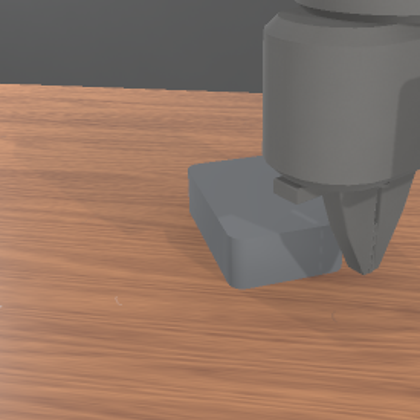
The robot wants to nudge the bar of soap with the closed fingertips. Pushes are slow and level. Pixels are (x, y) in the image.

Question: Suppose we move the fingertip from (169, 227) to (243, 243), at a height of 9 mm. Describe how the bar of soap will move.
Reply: It slides, and turns counterclockwise by about 25° (seen from above).
